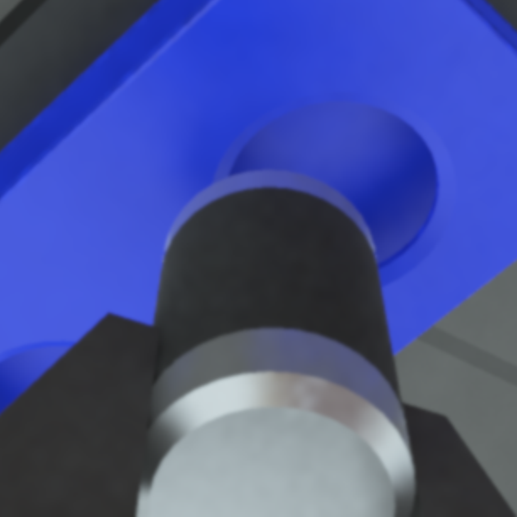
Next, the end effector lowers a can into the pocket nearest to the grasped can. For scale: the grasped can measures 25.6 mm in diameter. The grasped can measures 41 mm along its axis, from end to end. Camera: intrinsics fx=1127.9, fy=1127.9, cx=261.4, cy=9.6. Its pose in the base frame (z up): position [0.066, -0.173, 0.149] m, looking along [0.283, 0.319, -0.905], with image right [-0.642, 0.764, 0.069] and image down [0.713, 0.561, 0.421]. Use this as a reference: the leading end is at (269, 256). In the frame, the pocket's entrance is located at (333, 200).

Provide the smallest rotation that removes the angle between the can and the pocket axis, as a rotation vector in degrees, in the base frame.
[-7, 2, 0]
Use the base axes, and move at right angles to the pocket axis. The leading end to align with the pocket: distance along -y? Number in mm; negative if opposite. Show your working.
Move right ≈ 9.2 mm, along [-0.75, 0.66, 0.00]
Move farther from the camera ≈ 0.4 mm, along [0.66, 0.75, 0.00]
y: 9.2 × 0.66 + 0.4 × 0.75 = 6.4 mm
Answer: -6.4
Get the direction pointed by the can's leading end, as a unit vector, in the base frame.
[0.03, 0.12, -0.99]
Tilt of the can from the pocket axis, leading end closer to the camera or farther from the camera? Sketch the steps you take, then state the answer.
Leading end at (269, 256)
30 mm back along its center line: (271, 421)
If it were straight, that would be at (291, 444)
The difference has a component of 24.9 px closer to the camera
At about 7.62 px/mm, that's 24.9 / 7.62 = 3.3 mm
Its back end leans asin(3.3 / 30) = 6° that way, so its leading end points farther from the camera
Answer: Farther
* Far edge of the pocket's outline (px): (346, 285)
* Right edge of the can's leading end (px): (356, 243)
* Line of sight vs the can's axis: 32°
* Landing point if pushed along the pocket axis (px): (263, 209)
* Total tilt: 7°
